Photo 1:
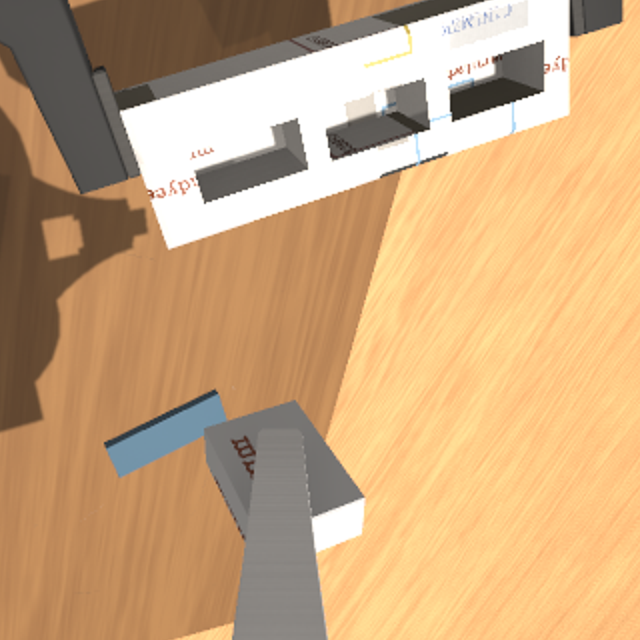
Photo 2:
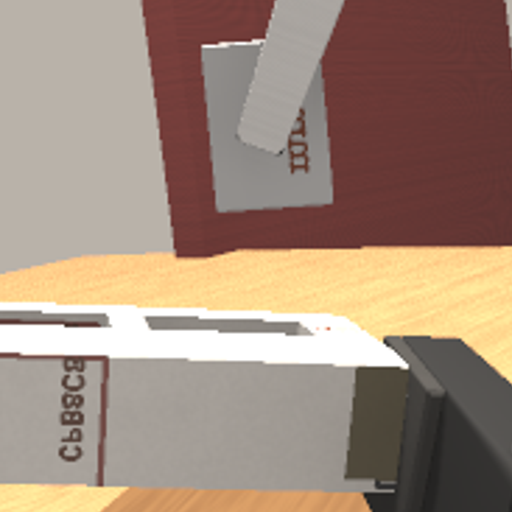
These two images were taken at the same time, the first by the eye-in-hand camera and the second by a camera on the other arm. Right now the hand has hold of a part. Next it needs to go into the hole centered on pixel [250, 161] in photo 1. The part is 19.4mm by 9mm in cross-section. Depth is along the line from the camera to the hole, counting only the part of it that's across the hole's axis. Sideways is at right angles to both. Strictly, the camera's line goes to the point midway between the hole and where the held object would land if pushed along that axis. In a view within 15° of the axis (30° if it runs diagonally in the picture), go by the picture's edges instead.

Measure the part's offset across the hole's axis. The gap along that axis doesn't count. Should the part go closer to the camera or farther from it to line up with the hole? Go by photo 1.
Closer
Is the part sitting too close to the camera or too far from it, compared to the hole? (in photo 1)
Too far
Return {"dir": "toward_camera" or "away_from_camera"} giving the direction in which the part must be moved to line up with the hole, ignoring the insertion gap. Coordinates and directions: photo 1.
{"dir": "toward_camera"}
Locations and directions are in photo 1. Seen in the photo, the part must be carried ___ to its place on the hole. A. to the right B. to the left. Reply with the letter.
A
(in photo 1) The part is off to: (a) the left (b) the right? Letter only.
a
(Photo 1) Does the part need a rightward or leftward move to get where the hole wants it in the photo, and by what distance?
Rightward, 23 mm
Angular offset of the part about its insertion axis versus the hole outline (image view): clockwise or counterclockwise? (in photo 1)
clockwise
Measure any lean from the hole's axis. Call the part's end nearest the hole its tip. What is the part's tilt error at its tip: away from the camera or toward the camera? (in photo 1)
The tip is off by 5° toward the camera.
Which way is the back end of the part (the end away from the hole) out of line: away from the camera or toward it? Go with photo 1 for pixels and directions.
Away from the camera
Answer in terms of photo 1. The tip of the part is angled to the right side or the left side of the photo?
It is angled to the left side.
